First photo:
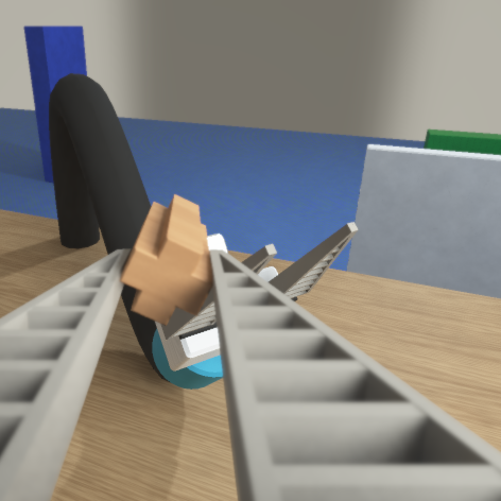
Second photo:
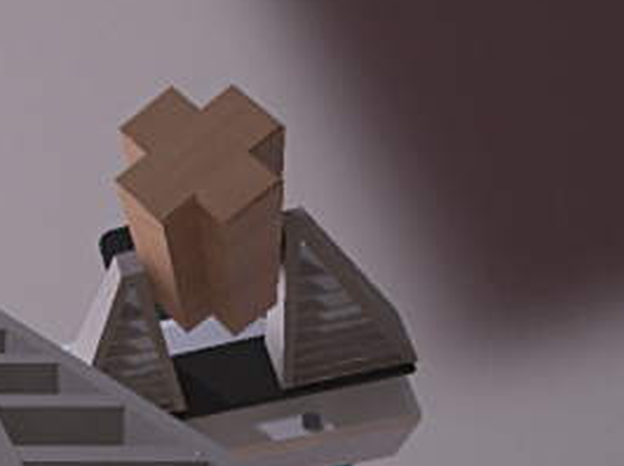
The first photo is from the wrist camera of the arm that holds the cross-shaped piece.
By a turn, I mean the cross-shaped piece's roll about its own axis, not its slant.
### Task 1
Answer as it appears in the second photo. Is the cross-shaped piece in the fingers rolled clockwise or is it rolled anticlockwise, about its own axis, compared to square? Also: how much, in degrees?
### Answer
26 degrees anticlockwise
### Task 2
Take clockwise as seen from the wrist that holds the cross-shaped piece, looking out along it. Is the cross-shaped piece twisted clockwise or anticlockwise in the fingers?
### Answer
clockwise
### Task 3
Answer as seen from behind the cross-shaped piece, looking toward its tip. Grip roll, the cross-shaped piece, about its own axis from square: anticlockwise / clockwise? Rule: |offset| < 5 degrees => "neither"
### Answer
clockwise
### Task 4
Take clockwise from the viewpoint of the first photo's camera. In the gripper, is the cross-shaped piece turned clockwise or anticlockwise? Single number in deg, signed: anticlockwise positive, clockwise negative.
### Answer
-26
